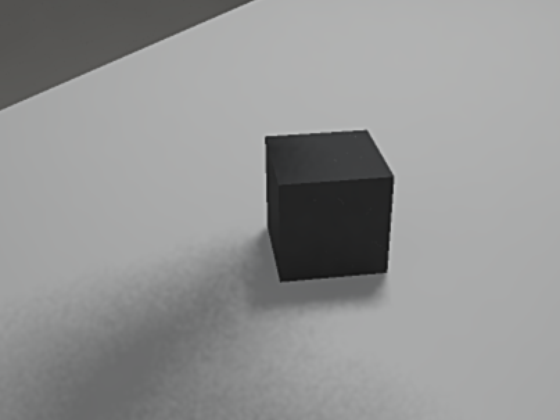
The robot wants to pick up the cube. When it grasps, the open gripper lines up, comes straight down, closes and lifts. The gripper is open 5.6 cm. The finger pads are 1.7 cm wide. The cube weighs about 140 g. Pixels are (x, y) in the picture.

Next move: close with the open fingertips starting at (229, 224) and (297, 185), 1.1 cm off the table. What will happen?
A finger catches its edge, and pushes it aside.
